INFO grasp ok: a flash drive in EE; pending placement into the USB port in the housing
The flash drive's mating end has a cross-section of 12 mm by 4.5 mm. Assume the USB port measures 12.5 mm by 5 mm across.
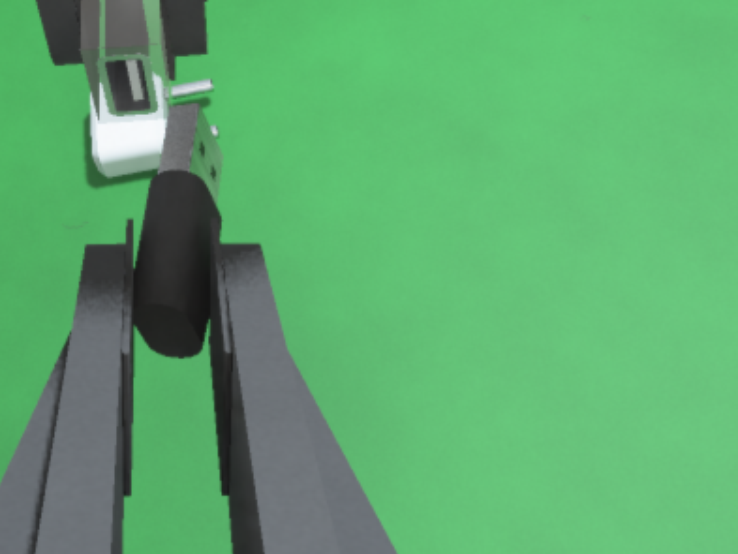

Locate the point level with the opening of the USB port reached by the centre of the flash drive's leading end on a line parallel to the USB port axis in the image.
[196, 113]
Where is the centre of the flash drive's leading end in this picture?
[197, 130]
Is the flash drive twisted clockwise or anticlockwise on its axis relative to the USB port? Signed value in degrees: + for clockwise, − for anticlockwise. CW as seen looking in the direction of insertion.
-14
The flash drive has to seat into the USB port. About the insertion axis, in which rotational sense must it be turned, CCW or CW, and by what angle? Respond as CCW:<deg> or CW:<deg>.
CW:14
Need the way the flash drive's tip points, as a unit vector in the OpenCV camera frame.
[0.13, -0.72, 0.68]
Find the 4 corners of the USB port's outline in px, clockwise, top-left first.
[104, 61], [141, 58], [151, 109], [115, 112]
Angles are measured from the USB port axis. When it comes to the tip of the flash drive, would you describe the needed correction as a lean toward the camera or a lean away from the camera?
Toward
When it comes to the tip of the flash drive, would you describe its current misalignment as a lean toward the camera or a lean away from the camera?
Away
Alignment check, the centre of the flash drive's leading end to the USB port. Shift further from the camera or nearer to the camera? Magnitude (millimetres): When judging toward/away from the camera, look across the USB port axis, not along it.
nearer, 8 mm
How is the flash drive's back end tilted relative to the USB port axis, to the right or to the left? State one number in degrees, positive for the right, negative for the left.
-9
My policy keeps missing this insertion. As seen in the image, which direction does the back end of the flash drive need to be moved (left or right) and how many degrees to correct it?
Right, 9 degrees
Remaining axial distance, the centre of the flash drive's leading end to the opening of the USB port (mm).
3 mm
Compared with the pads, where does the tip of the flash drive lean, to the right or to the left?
right
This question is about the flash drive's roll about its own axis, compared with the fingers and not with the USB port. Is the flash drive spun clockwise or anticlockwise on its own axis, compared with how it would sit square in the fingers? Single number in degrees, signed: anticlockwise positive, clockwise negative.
+19
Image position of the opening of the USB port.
[128, 86]
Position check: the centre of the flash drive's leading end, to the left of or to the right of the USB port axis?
right
